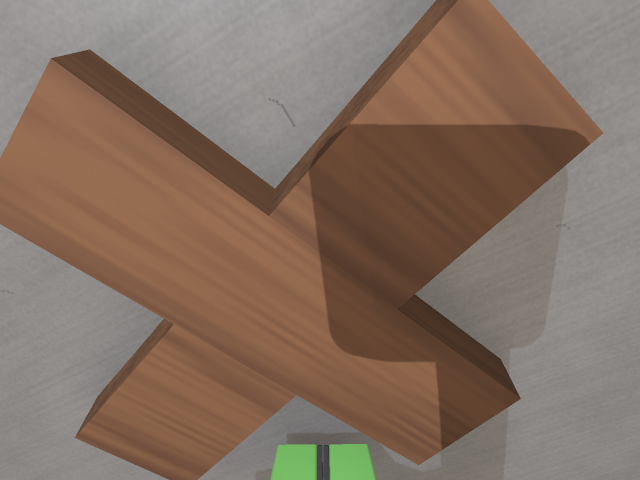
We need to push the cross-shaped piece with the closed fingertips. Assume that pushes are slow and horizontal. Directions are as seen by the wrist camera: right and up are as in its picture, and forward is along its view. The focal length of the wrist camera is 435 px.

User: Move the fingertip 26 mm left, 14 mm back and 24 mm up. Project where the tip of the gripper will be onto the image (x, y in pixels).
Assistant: (193, 378)

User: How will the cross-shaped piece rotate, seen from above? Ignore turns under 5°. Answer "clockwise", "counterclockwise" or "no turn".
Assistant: clockwise
